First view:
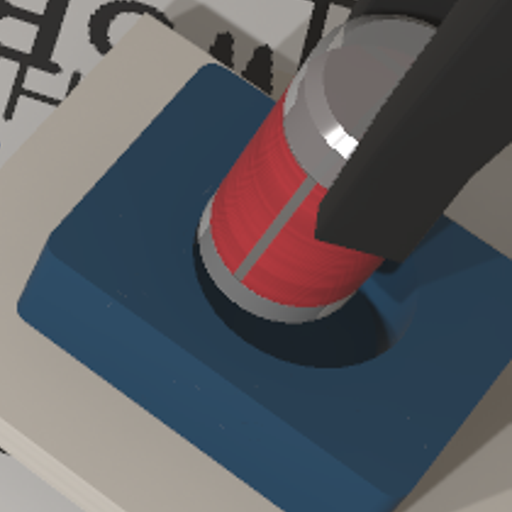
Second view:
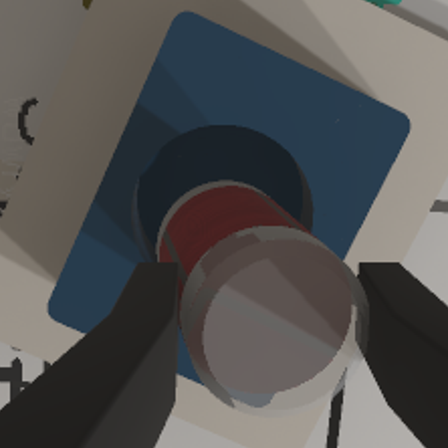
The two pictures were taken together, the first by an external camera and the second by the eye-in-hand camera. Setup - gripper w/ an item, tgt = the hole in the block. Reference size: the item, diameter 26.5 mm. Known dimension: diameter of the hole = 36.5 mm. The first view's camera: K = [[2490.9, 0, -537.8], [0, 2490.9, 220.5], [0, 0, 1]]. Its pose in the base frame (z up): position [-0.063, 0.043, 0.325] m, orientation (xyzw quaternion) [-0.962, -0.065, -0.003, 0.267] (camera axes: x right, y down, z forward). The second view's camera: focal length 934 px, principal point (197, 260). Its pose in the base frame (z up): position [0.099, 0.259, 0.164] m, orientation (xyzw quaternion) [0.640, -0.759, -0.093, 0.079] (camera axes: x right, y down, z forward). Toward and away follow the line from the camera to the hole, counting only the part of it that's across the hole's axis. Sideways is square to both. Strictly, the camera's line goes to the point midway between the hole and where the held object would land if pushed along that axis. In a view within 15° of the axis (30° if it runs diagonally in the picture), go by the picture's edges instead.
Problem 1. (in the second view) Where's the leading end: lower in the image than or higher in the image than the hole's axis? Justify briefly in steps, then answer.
Leading end at (222, 245), hole at (222, 216)
Gap along the axis ≈ 2.7 mm
Pushed straight in, it lands at (221, 242)
Its miss has a component of 26.3 px down in the image
Scale that way ≈ 4.88 px/mm
Offset = 26.3 / 4.88 = 5.4 mm
Answer: lower

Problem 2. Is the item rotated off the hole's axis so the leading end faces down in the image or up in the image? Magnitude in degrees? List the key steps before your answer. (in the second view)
Leading end at (222, 245)
50 mm back along its center line: (272, 319)
If it were straight, that would be at (230, 322)
The difference has a component of 2.2 px up in the image
At about 6.52 px/mm, that's 2.2 / 6.52 = 0.3 mm
Its rear end leans asin(0.3 / 50) = 0° that way
Answer: 0°

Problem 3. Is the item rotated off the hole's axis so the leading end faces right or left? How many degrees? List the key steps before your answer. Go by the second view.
Leading end at (222, 245)
50 mm back along its center line: (272, 319)
If it were straight, that would be at (230, 322)
The difference has a component of 41.8 px right
At about 6.83 px/mm, that's 41.8 / 6.83 = 6.1 mm
Its rear end leans asin(6.1 / 50) = 7° that way, so its leading end points left
Answer: left, 7°
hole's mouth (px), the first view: (305, 268)
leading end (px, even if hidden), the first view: (277, 250)
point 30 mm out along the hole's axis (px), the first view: (370, 170)
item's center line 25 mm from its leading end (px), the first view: (328, 185)
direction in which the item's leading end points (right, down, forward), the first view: [-0.01, 0.41, 0.91]
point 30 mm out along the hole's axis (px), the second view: (226, 251)
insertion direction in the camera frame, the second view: [0.00, -0.24, 0.97]
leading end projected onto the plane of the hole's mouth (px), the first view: (272, 259)
